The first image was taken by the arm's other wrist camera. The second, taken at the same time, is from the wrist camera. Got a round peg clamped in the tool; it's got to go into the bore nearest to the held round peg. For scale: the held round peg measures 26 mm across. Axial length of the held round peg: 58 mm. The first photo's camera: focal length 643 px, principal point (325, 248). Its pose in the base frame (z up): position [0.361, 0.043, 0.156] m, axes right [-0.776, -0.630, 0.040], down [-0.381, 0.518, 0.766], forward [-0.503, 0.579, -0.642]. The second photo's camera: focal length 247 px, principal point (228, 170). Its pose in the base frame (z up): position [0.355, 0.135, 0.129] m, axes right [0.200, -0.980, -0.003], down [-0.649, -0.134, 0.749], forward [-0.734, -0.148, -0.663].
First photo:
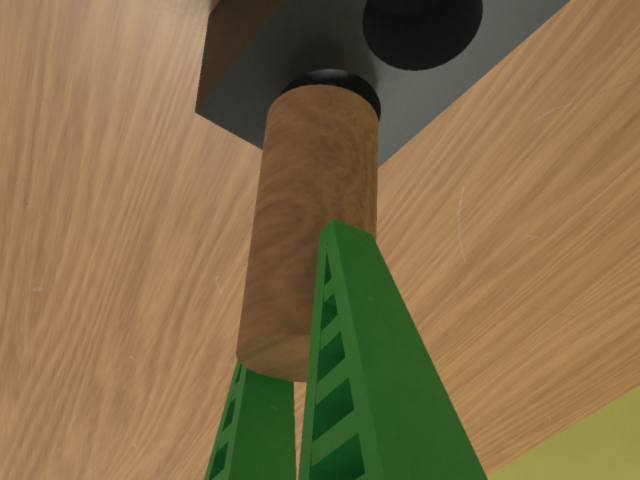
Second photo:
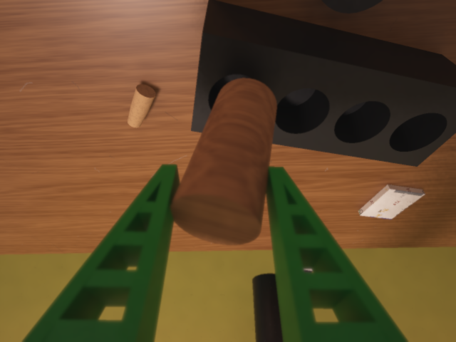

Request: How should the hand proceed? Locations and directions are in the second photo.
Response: Swing the round peg's tail end 11° to the right, pivoting on its tip. Shift the round peg 0.0043 m to the left and 0.0037 m away from the viewer. Then slide it straight in.
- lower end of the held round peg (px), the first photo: (322, 124)
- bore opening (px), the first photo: (328, 114)
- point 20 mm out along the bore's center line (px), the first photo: (331, 169)
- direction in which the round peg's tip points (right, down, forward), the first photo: [0.06, -0.87, 0.50]
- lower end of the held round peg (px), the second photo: (246, 106)
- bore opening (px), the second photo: (236, 101)
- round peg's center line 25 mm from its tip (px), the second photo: (235, 145)
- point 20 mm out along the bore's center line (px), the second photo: (237, 127)
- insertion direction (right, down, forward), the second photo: [0.00, -0.75, 0.66]
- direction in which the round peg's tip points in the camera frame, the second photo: [0.20, -0.73, 0.65]
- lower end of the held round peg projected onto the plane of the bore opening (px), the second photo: (245, 93)
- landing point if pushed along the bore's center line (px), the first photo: (321, 96)
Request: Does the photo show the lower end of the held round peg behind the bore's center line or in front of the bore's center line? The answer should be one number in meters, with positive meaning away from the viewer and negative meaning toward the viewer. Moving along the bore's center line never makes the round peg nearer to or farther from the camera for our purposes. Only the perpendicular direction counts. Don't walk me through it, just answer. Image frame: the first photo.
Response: -0.0055
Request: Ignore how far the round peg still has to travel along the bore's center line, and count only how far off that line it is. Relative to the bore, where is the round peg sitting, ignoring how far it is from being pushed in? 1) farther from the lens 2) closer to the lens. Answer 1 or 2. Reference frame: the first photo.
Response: 2
